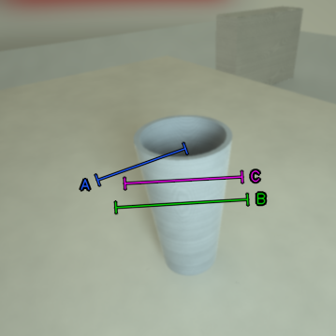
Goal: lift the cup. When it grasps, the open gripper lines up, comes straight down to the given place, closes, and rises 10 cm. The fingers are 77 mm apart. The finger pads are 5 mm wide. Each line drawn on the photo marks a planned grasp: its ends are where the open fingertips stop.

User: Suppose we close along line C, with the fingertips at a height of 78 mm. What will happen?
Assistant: It's held firmly, and lifts cleanly.
